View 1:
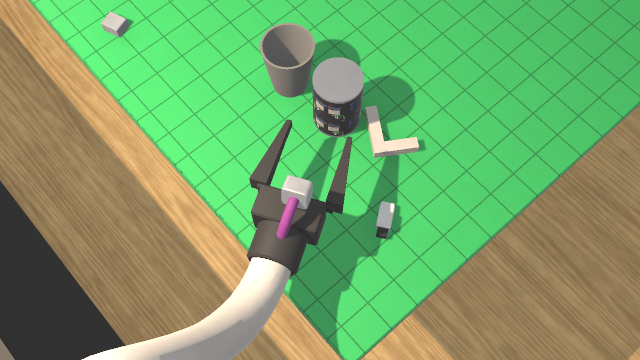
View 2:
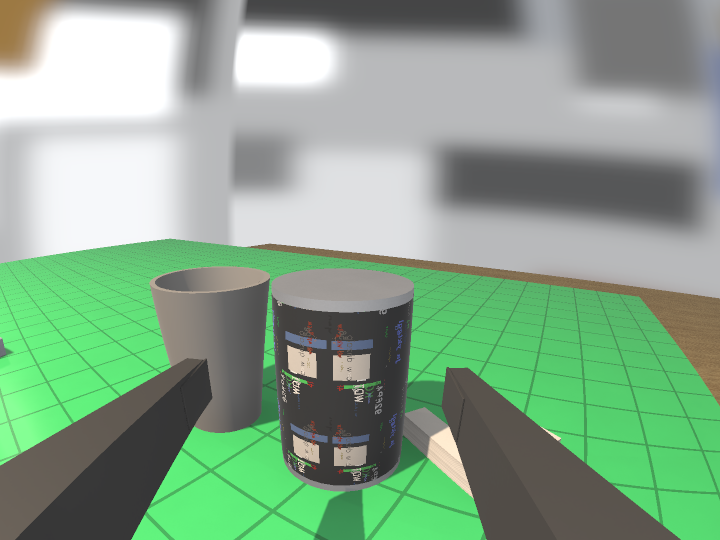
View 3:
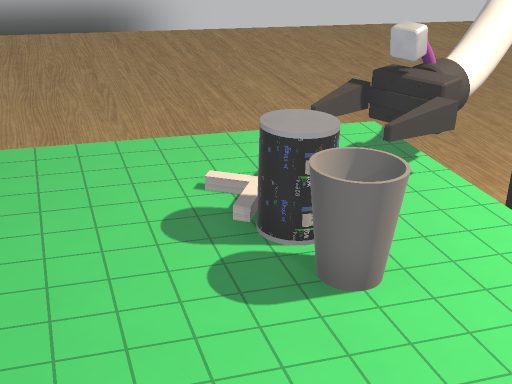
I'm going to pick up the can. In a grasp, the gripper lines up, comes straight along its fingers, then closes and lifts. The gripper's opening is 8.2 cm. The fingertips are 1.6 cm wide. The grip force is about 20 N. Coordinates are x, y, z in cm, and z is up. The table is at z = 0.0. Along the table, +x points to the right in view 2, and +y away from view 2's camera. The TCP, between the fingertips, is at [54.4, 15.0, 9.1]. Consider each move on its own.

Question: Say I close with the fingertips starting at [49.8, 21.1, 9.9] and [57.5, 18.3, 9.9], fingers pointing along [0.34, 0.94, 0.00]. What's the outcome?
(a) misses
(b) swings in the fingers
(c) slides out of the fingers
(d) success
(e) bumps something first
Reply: c

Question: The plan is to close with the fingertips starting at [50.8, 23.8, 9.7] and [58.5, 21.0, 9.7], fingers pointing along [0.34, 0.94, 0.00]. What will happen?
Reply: It's held firmly, and lifts cleanly.

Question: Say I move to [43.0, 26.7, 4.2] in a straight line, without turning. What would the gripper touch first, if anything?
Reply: The can
